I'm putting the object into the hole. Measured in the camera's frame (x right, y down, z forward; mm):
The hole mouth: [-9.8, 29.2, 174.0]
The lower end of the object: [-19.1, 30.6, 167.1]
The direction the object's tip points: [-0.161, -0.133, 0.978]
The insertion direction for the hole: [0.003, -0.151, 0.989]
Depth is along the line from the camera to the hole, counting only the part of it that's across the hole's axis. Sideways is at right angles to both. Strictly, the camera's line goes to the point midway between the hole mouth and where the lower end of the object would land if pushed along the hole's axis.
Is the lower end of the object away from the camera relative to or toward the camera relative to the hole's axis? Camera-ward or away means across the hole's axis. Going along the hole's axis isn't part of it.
away
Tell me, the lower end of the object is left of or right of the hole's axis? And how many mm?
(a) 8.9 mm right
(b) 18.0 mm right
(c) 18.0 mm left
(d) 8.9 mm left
d
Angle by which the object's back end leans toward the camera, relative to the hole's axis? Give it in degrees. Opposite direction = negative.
3
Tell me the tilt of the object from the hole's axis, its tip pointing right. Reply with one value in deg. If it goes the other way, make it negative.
-9
